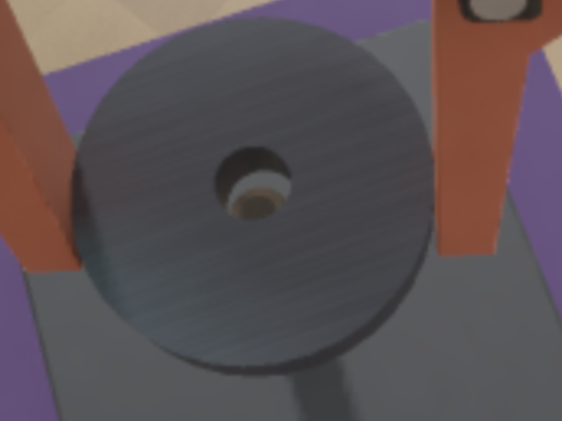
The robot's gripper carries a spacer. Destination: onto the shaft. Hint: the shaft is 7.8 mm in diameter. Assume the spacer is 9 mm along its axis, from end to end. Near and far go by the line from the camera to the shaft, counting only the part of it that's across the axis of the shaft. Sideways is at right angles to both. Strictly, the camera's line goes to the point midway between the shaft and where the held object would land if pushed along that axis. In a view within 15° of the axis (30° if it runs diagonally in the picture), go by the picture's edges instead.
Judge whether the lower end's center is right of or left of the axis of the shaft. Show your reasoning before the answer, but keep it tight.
Lower end at (263, 205), shaft at (258, 213)
Gap along the axis ≈ 2.9 mm
Pushed straight on, it lands at (266, 212)
Its miss has a component of 7.9 px right
Scale that way ≈ 8.22 px/mm
Offset = 7.9 / 8.22 = 1.0 mm
Final answer: right

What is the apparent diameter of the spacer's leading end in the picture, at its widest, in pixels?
344

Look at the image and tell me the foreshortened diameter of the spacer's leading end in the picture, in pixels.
322

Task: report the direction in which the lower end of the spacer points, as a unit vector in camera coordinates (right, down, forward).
[0.01, 0.31, 0.95]

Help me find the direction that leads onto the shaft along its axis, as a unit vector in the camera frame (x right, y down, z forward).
[0.01, 0.33, 0.95]

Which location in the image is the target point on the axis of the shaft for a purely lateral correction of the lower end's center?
(254, 206)
